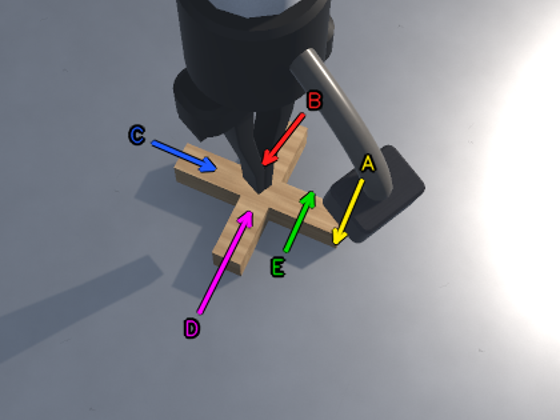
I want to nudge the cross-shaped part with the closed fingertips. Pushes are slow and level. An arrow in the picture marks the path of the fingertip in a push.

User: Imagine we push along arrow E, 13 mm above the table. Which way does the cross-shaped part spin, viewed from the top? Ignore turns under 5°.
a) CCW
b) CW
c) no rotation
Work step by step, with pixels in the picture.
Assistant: The push goes from (286, 250) to (311, 194).
In the picture, it goes mostly up.
The center of mass is at (261, 195).
The push's line passes right of the center of mass.
Pushing up, right of the center of mass, turns it counterclockwise.
Answer: a
